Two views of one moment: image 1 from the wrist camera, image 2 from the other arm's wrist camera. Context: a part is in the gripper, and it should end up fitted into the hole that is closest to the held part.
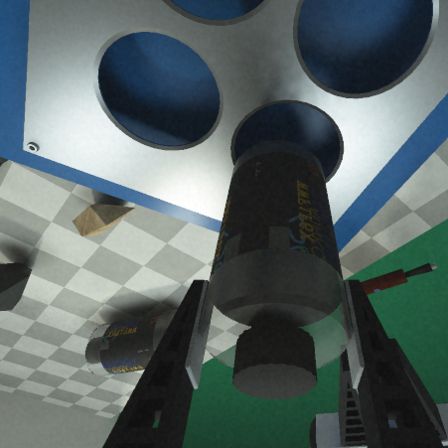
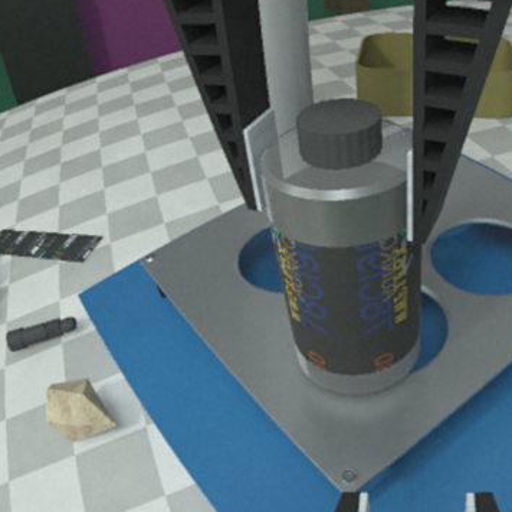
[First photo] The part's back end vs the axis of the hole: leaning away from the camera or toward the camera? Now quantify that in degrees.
0°
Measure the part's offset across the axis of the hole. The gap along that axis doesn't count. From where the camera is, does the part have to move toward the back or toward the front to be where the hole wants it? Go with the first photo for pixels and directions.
front
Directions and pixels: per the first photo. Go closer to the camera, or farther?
Closer.
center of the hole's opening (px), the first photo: [287, 153]
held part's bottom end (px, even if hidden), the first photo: [278, 177]
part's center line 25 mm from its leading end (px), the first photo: [277, 206]
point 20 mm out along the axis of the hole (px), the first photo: [287, 174]
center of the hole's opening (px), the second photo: [383, 324]
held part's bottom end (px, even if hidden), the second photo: [358, 347]
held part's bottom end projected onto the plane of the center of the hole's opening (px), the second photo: [358, 348]
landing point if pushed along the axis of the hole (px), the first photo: [278, 177]
